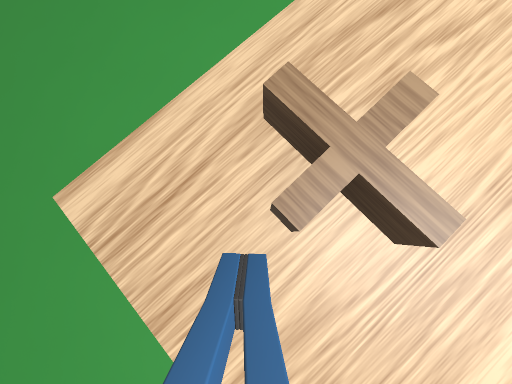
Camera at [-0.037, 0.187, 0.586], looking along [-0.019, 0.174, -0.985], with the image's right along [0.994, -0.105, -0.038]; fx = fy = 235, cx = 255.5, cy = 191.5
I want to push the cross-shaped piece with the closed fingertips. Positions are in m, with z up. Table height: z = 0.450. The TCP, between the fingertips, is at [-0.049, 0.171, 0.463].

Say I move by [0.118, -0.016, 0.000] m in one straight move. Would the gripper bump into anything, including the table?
No

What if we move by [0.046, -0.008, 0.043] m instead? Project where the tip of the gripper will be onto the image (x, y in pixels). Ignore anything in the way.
[381, 298]

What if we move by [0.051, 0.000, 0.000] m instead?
[346, 256]

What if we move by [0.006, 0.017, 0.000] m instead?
[252, 232]

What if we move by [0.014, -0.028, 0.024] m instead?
[282, 349]
